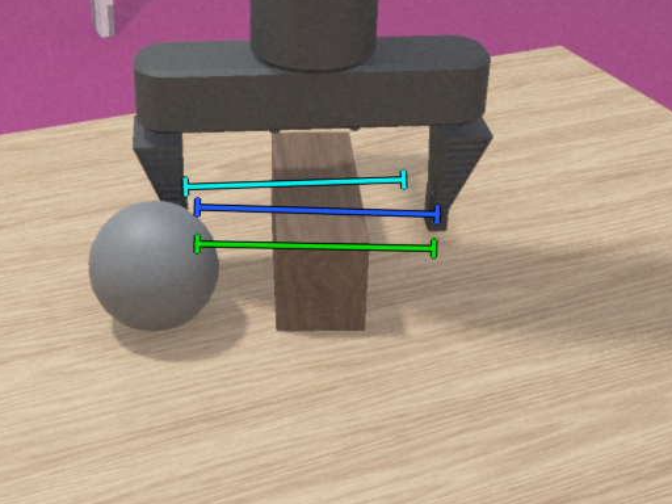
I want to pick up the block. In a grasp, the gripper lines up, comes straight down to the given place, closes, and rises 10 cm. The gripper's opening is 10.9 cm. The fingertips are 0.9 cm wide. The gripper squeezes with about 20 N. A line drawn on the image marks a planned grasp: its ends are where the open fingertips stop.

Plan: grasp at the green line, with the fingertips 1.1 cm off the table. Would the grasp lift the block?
Yes.
